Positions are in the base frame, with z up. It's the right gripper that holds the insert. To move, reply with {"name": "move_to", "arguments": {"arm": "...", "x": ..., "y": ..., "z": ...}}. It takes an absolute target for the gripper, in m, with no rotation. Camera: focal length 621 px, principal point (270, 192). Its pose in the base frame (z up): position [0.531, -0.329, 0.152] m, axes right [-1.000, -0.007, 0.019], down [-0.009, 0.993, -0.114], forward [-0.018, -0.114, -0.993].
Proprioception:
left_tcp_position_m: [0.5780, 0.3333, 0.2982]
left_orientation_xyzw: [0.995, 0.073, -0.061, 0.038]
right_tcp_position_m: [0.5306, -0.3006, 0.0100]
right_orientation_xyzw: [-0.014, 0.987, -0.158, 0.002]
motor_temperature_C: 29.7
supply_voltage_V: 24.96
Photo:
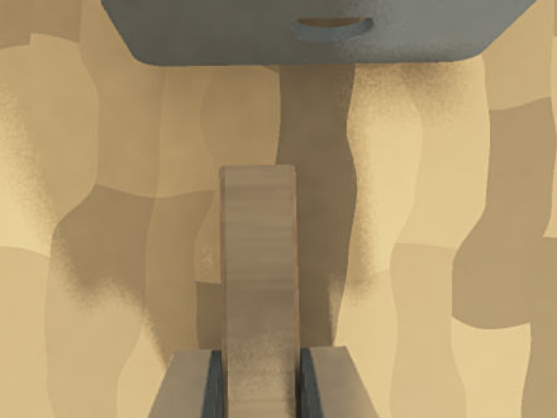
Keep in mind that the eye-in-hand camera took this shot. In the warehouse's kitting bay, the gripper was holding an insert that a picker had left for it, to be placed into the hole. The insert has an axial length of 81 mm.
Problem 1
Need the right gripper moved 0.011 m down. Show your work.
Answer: Now at [0.5306, -0.3006, 0.0100]
Move by [0.0000, 0.0000, -0.0110]
x: 0.5306 + 0.0000 = 0.5306
y: -0.3006 + 0.0000 = -0.3006
z: 0.0100 - 0.0110 = -0.0010
Answer: {"name": "move_to", "arguments": {"arm": "right", "x": 0.5306, "y": -0.3006, "z": -0.0010}}
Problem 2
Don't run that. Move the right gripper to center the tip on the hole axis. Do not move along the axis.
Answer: {"name": "move_to", "arguments": {"arm": "right", "x": 0.5142, "y": -0.3011, "z": 0.0205}}
